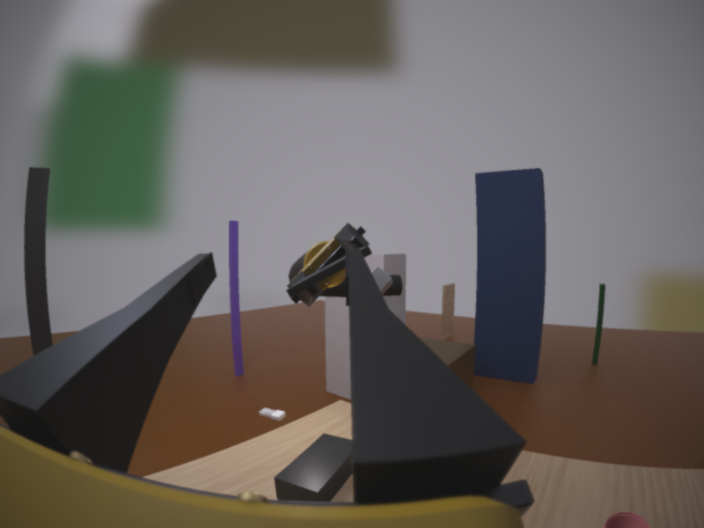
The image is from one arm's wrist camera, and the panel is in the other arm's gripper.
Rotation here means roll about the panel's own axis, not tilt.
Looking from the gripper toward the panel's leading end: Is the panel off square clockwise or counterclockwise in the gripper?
Counterclockwise
